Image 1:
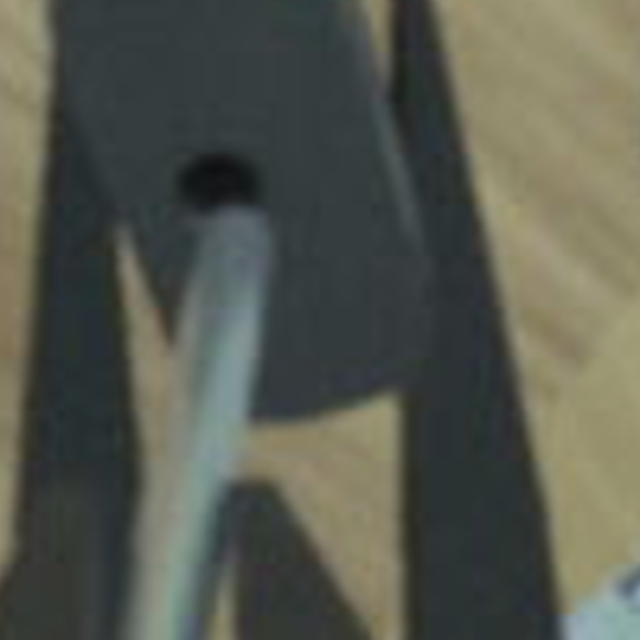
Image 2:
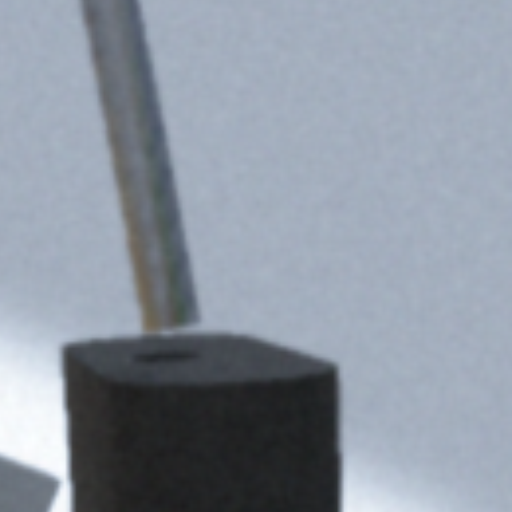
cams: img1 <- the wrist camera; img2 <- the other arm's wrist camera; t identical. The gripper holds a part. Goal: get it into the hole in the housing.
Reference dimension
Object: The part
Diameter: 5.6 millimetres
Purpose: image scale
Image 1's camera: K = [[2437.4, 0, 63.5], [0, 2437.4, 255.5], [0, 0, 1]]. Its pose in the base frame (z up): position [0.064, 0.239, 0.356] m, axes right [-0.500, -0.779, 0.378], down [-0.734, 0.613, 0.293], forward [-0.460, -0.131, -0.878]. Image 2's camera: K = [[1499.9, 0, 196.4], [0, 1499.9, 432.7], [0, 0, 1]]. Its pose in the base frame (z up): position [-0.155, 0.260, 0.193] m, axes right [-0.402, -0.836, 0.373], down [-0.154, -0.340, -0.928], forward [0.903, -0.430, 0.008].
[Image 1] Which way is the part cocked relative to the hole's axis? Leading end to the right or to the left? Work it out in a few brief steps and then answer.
Leading end at (236, 242)
30 mm back along its center line: (191, 482)
If it were straight, that would be at (258, 481)
The difference has a component of 66.4 px to the left
At about 15.74 px/mm, that's 66.4 / 15.74 = 4.2 mm
Its back end leans asin(4.2 / 30) = 8° that way, so its leading end points to the right
Answer: right

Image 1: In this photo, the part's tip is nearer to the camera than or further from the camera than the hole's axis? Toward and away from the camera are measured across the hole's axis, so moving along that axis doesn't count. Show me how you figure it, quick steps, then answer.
Image 1: leading end at (236, 242), hole at (219, 192)
Image 2: leading end at (171, 327), hole at (164, 356)
Let g be the gap along the axis, d the offset away from image 1's camera, and s the offset to the right in image 1
s ≈ 0.9 mm
In image 1 it looks 3.8 mm out along the axis: 0.49 g + 0.87 d = 3.8
In image 2 it looks 2.7 mm out along the axis: 0.99 g - 0.11 d = 2.7
Solving: g = 3.0 mm, d = 2.7 mm
Answer: further
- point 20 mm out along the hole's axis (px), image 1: (231, 337)
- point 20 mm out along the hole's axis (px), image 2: (154, 145)
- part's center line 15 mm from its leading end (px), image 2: (141, 168)
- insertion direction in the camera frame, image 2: [0.04, 0.99, 0.16]
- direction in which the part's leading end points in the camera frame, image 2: [0.18, 0.97, 0.15]
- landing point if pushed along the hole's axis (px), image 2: (173, 359)
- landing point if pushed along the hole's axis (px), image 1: (234, 221)
